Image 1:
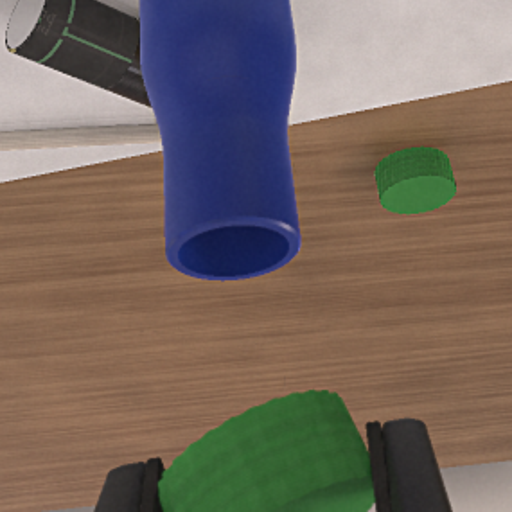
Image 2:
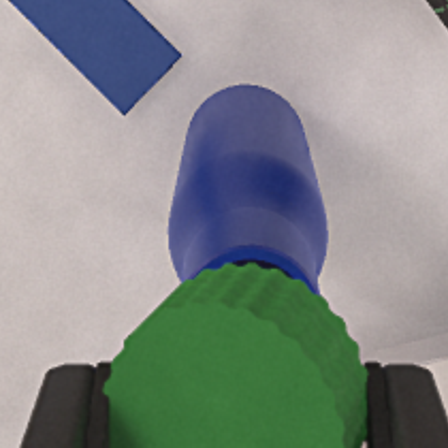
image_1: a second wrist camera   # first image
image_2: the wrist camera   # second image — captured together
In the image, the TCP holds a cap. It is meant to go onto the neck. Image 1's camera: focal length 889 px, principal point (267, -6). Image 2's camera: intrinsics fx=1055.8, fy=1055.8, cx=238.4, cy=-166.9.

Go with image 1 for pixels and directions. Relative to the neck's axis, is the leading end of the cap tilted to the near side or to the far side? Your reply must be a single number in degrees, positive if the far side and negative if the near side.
4
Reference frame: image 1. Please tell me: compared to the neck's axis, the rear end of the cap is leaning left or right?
Right
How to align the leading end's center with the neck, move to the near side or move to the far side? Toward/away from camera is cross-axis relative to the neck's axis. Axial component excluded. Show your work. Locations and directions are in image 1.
Image 1: leading end at (253, 448), neck at (233, 252)
Image 2: leading end at (253, 384), neck at (250, 321)
Let g be the gap along the axis, d the offset away from image 1's camera, and s the offset to the right in image 1
s ≈ 0.6 mm
In image 1 it looks 25.8 mm out along the axis: 0.9 g + 0.43 d = 25.8
In image 2 it looks 6.6 mm out along the axis: 0.37 g - 0.91 d - 0.2 s = 6.6
Solving: g = 27.0 mm, d = 3.6 mm
Answer: Near side
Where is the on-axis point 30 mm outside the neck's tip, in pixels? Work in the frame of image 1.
(250, 466)
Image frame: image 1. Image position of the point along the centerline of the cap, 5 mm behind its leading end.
(268, 484)
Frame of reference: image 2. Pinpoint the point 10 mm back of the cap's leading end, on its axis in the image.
(224, 427)
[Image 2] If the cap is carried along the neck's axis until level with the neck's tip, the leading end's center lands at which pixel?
(251, 294)
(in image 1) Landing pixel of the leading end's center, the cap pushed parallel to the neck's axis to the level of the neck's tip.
(238, 262)
